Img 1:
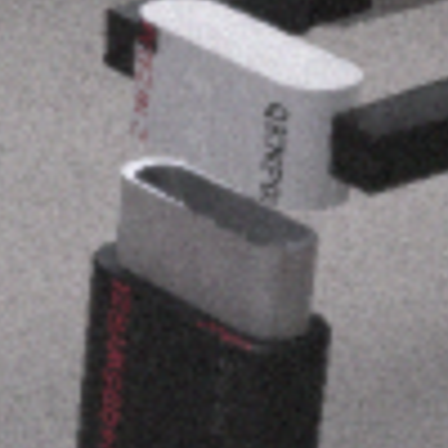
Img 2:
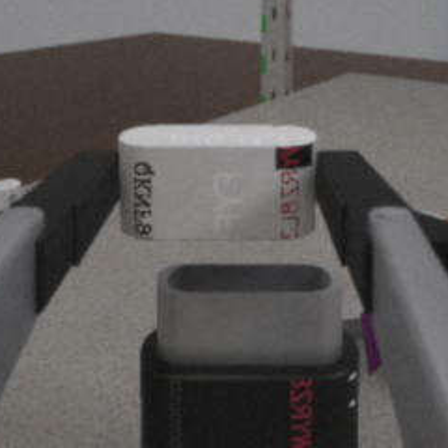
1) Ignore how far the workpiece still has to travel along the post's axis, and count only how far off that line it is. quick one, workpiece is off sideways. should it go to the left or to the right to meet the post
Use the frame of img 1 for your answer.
to the left
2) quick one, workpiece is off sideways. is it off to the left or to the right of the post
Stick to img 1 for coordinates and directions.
to the right
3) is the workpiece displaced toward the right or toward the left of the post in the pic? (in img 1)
toward the right
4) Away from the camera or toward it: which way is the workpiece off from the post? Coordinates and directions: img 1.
toward
